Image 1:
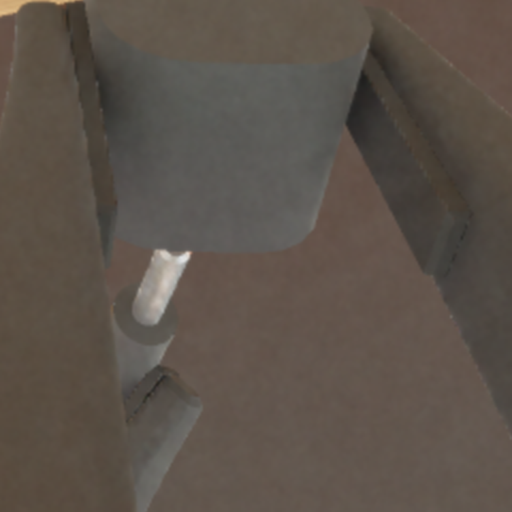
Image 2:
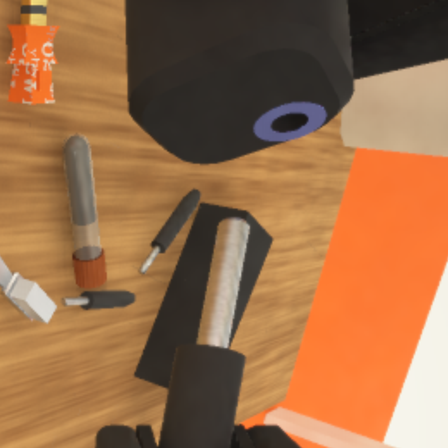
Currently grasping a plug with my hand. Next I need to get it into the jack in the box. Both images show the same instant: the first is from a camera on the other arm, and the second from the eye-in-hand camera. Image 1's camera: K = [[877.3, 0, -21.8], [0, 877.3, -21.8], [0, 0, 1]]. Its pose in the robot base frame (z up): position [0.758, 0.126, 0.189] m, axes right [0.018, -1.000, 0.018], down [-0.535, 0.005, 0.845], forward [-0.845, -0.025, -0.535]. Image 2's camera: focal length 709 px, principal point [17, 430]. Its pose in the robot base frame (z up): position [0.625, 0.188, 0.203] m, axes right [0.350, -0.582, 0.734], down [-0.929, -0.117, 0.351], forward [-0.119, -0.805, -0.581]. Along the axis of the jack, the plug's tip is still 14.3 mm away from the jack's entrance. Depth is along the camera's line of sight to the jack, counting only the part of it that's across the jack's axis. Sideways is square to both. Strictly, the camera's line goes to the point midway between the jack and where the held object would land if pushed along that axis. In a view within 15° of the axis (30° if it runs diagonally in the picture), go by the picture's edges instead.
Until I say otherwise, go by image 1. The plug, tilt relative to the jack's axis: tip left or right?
right
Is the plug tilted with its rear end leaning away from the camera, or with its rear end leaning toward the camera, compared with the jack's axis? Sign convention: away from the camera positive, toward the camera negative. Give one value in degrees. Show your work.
Tip at [175, 246]
30 mm back along its center line: [128, 351]
If it were straight, that would be at [148, 393]
The difference has a component of 30.7 px away from the camera
At about 6.07 px/mm, that's 30.7 / 6.07 = 5.1 mm
Its rear end leans asin(5.1 / 30) = 10° that way, so its tip points toward the camera
Answer: 10
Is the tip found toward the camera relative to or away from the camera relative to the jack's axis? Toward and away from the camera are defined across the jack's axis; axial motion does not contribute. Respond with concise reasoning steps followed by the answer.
Image 1: tip at [175, 246], jack at [250, 202]
Image 2: tip at [234, 221], jack at [289, 122]
Let g be the gap along the axis, d the offset away from image 1's camera, and s the offset to the right in image 1
s ≈ -7.0 mm
In image 1 it looks 7.7 mm out along the axis: 0.73 g - 0.69 d - 0.03 s = 7.7
In image 2 it looks 10.7 mm out along the axis: 0.87 g + 0.29 d + 0.41 s = 10.7
Solving: g = 14.2 mm, d = 4.2 mm
Answer: away
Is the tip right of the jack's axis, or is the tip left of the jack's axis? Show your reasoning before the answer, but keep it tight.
Tip at [175, 246], jack at [250, 202]
Gap along the axis ≈ 14.3 mm
Pushed straight in, it lands at [191, 160]
Its miss has a component of 66.2 px left
Scale that way ≈ 9.45 px/mm
Offset = 66.2 / 9.45 = 7.0 mm
Answer: left
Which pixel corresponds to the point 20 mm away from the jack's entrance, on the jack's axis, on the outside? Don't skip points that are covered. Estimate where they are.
[221, 321]
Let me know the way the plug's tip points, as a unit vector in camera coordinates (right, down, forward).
[0.07, -0.72, -0.69]
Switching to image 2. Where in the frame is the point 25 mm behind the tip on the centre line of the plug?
[201, 405]
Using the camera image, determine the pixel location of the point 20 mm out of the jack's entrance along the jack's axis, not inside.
[298, 263]
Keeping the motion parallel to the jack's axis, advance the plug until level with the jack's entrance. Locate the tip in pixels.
[229, 122]
